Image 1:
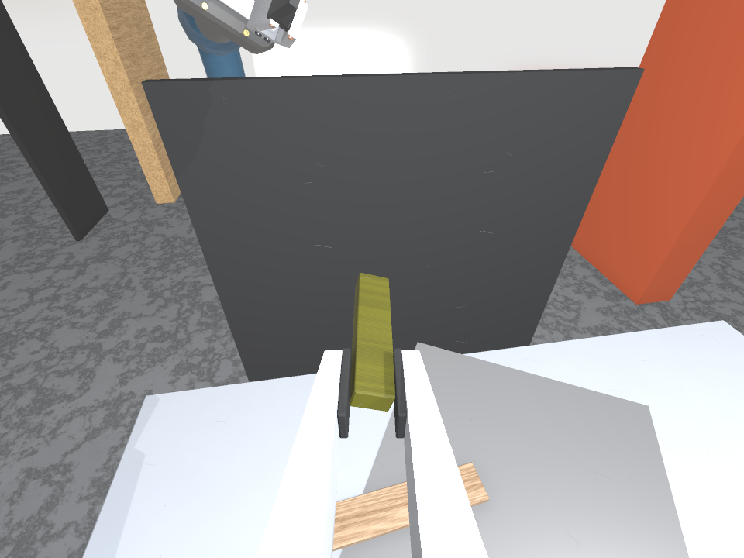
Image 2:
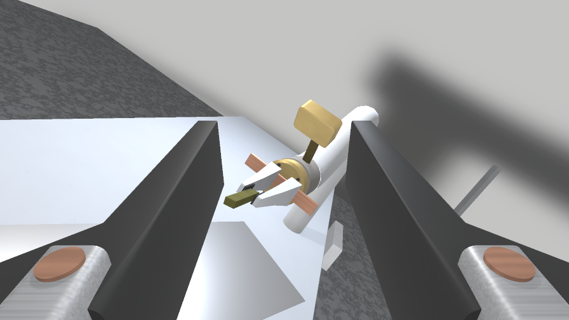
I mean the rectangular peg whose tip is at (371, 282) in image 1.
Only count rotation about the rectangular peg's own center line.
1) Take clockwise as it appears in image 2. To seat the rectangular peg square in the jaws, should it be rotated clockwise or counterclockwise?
clockwise
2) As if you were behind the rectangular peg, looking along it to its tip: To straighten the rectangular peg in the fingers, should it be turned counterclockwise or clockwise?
counterclockwise
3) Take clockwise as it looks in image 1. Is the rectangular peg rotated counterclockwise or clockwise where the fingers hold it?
clockwise
